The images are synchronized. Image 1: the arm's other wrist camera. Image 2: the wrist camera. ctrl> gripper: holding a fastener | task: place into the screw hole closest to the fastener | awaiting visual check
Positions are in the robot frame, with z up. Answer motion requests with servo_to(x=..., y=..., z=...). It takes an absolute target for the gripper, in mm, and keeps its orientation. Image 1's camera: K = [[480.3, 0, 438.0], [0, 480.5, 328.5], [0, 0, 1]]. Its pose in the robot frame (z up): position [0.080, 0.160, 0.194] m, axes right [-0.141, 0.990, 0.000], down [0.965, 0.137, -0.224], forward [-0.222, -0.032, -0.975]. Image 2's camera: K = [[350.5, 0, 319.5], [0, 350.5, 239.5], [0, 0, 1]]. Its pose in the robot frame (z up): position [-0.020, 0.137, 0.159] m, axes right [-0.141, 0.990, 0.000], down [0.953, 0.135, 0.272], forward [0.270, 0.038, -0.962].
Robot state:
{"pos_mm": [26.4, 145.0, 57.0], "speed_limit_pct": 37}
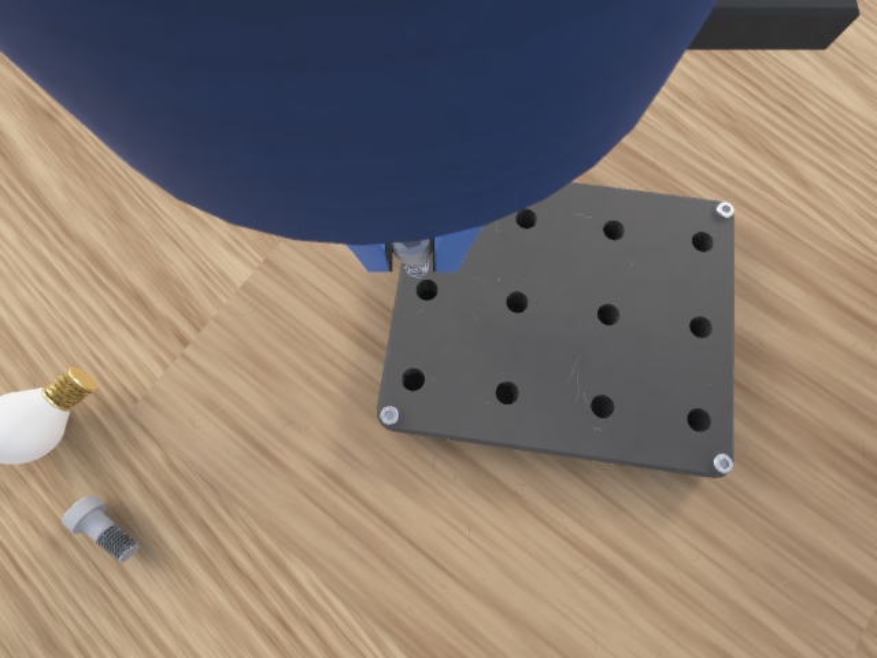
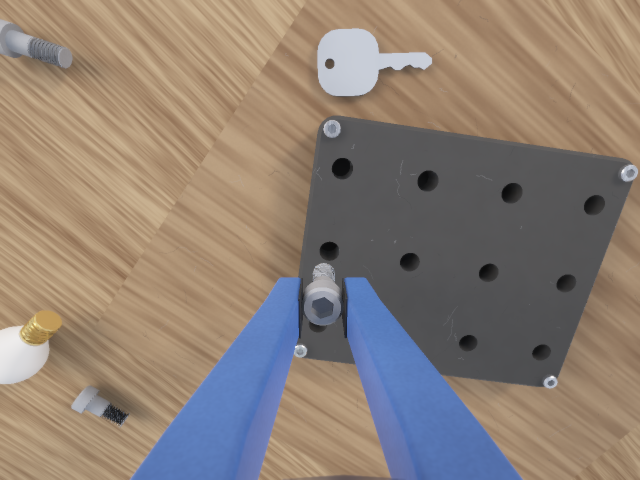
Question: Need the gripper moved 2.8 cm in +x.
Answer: servo_to(x=54.4, y=145.0, z=57.0)
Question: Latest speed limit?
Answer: 37%
